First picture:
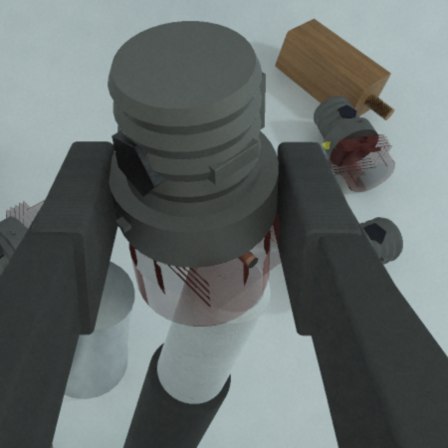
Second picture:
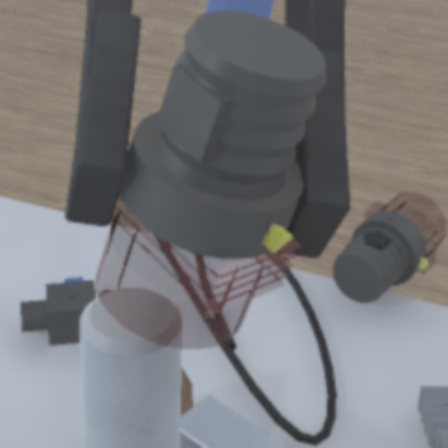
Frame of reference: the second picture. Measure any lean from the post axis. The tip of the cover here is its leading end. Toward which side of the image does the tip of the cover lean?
Left
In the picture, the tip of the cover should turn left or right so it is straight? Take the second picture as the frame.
right
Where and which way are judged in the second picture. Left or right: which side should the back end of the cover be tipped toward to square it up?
Left
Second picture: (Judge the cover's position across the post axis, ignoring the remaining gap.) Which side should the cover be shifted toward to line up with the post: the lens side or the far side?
the lens side
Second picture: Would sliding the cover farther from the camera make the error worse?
Yes
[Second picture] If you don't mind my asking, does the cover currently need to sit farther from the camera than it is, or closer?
closer
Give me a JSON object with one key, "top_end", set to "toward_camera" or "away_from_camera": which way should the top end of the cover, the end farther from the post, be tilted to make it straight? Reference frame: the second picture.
{"top_end": "away_from_camera"}
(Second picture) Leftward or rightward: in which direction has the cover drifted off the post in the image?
Rightward
